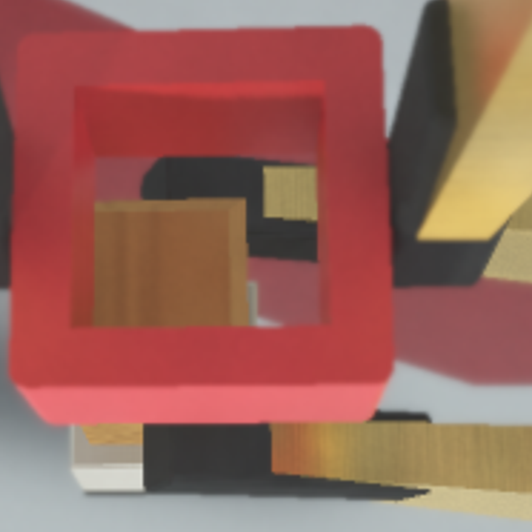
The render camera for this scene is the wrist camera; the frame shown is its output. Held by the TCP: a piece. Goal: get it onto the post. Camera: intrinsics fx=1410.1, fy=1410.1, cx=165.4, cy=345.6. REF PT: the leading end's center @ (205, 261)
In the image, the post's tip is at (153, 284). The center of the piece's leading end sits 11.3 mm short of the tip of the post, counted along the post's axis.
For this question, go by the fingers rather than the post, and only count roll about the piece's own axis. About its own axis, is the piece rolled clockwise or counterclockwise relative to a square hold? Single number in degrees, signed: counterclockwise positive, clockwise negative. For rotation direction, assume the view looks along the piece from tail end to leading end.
0.0
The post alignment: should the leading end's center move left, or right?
Left
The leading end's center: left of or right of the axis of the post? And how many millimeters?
5.7 mm right
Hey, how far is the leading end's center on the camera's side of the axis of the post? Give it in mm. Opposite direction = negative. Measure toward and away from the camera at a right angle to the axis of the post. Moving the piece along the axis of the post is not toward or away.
1.1
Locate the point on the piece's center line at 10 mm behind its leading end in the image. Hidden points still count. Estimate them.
(202, 231)
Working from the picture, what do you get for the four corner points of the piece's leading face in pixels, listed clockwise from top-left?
(45, 110), (366, 104), (376, 422), (38, 425)
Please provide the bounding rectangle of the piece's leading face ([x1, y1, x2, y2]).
[38, 104, 376, 425]
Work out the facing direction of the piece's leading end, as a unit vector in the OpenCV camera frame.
[0.06, 0.23, 0.97]
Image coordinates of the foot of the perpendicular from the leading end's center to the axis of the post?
(149, 254)
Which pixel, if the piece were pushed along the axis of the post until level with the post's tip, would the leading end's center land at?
(205, 290)
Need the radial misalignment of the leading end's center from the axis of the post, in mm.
5.8
